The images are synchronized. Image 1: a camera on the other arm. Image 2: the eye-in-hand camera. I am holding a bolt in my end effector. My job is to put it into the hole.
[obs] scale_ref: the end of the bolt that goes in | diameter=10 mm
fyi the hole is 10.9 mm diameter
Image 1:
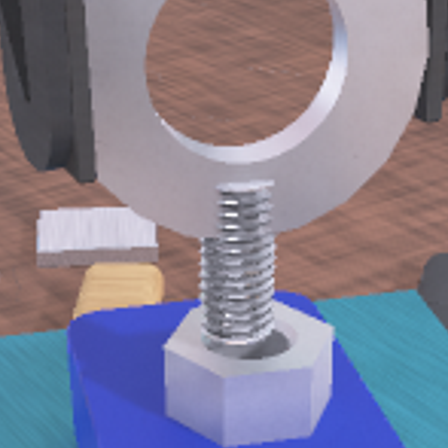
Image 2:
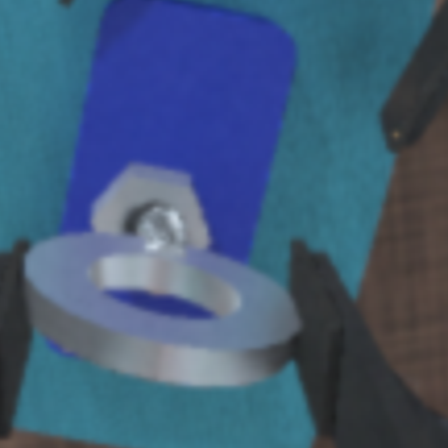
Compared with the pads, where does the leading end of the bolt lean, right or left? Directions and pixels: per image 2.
right

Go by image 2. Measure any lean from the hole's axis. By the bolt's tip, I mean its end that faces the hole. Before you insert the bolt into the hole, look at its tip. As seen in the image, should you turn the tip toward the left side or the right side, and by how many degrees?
The left side, 2 degrees

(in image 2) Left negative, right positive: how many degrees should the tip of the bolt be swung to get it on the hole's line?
-2°

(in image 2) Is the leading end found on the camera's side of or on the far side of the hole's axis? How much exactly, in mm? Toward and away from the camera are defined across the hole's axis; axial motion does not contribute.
camera's side, 0.5 mm

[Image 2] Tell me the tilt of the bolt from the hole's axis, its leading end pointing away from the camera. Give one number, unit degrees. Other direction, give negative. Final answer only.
0
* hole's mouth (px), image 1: (249, 336)
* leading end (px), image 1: (236, 329)
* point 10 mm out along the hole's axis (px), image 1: (249, 268)
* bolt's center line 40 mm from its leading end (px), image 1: (242, 24)
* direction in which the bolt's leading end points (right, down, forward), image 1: [-0.01, 0.83, 0.56]
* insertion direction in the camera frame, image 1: [0.02, 0.83, 0.56]
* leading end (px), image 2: (162, 231)
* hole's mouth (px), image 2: (150, 231)
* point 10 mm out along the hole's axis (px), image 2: (151, 248)
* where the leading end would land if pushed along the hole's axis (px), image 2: (162, 228)
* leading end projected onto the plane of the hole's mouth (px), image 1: (236, 342)

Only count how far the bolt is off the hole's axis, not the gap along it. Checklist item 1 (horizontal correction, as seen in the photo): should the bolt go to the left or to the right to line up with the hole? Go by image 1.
Right
